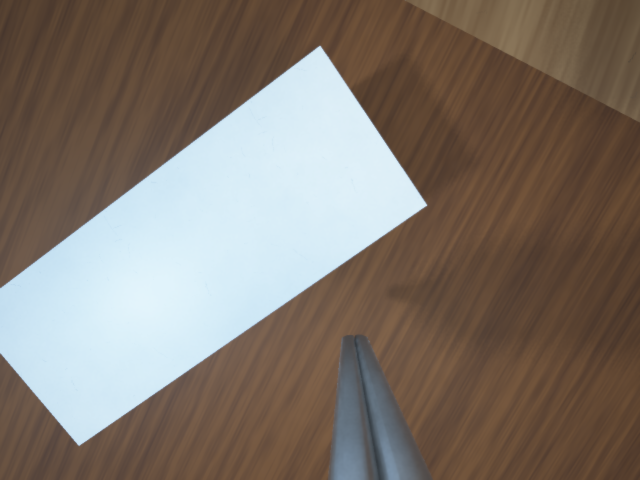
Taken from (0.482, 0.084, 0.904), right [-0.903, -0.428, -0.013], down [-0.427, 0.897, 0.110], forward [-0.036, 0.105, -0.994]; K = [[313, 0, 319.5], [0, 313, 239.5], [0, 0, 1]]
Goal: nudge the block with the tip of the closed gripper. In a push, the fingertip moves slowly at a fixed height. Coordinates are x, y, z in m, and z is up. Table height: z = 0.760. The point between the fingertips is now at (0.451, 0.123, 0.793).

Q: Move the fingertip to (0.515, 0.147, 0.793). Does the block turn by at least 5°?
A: Yes

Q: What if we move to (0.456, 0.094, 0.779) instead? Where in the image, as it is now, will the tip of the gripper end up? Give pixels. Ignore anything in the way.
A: (372, 256)
